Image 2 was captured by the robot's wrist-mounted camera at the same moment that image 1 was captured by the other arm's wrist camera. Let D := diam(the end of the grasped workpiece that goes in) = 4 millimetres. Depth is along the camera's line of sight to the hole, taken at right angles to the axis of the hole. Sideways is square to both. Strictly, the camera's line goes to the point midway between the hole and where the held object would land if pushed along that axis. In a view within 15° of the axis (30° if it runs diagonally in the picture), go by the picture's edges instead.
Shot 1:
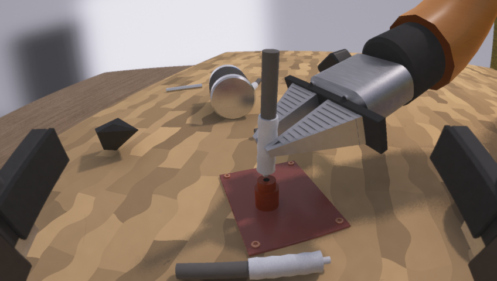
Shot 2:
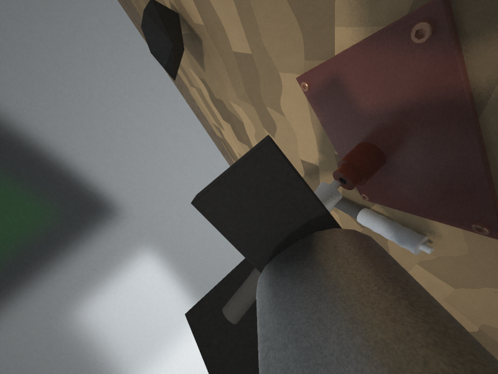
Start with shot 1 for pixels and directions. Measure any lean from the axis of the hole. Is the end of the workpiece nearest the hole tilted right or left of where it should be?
left
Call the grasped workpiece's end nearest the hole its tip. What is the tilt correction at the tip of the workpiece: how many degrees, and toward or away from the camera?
7° toward the camera
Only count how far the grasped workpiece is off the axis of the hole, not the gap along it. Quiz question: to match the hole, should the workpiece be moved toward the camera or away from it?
Toward it
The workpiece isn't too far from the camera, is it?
Yes, it is.
